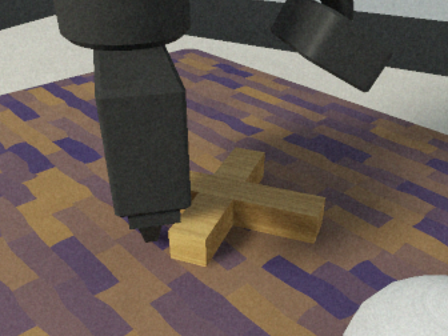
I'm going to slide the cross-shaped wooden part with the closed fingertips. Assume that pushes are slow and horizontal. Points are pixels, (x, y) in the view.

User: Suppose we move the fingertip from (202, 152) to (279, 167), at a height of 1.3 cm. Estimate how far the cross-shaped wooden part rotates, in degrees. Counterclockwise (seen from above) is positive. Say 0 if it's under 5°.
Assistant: -32
